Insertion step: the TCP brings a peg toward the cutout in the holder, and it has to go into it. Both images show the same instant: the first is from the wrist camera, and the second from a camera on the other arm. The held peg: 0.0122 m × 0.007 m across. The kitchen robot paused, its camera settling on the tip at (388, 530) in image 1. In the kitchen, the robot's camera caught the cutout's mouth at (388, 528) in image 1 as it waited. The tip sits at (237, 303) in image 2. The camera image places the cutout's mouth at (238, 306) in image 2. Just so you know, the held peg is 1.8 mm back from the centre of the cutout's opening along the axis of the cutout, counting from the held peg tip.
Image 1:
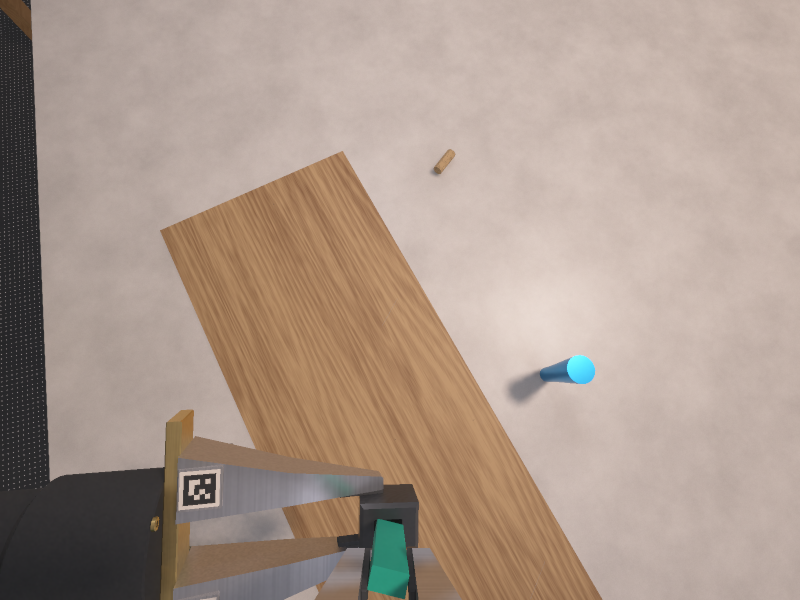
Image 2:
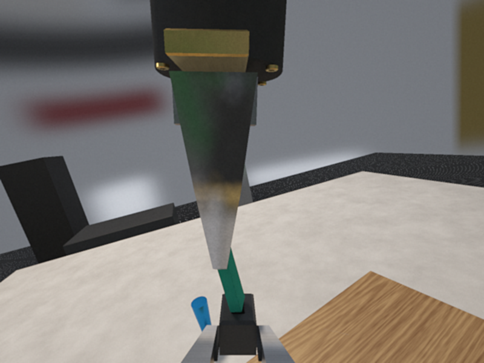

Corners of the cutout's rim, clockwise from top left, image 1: (374, 520), (402, 519), (401, 535), (374, 537)
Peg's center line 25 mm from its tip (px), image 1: (388, 549)
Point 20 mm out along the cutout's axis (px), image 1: (393, 555)
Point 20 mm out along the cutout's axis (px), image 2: (238, 276)
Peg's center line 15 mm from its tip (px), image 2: (231, 283)
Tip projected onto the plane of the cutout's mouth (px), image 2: (237, 306)
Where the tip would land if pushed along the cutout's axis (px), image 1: (388, 528)

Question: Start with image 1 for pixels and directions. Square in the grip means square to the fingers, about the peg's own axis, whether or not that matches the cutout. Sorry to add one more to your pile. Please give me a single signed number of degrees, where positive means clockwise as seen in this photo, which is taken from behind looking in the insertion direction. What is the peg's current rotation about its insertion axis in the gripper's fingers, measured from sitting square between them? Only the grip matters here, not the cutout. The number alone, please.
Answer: 12

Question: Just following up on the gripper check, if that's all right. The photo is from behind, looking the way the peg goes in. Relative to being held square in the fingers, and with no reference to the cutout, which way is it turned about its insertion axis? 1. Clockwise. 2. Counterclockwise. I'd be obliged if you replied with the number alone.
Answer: 1

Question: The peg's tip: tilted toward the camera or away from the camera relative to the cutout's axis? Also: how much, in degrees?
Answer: Away, 15 degrees

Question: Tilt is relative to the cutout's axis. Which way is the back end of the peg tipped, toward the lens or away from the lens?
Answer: Toward the lens

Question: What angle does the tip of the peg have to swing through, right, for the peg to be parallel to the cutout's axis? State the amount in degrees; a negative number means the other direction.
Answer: -3

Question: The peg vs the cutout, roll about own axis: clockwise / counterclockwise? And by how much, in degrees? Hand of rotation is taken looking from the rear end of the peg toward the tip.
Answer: Clockwise, 12 degrees

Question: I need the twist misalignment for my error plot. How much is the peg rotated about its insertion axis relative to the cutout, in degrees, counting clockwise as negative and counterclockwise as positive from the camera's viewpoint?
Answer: -12°

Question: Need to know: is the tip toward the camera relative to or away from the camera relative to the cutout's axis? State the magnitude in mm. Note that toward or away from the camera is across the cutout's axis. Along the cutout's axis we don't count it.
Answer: Toward, 0.1 mm
